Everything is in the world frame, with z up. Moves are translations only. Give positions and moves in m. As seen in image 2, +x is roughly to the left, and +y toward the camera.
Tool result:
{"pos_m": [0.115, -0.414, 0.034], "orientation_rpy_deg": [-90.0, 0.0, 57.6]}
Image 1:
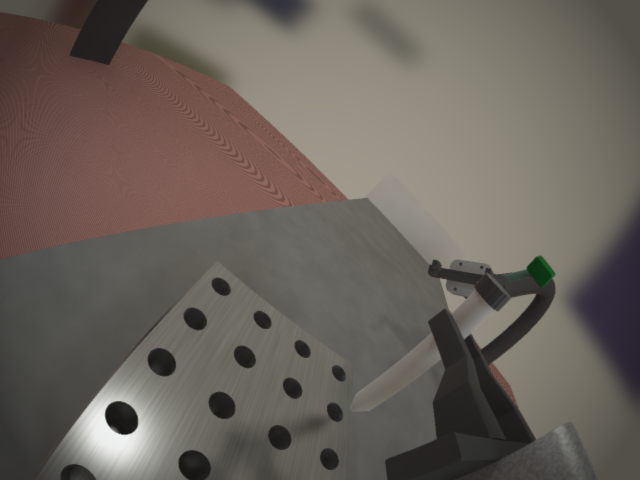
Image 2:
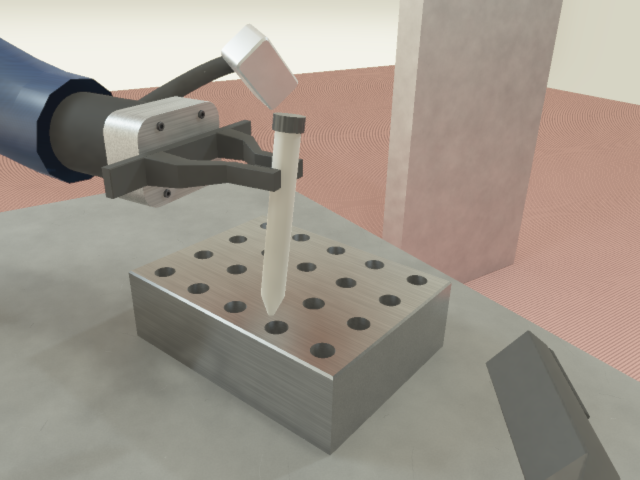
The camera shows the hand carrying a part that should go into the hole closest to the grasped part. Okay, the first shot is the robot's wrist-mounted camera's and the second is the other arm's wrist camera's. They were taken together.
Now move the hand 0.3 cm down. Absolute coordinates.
[0.115, -0.414, 0.031]

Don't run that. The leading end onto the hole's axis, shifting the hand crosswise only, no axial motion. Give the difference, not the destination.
[-0.003, -0.003, 0.000]
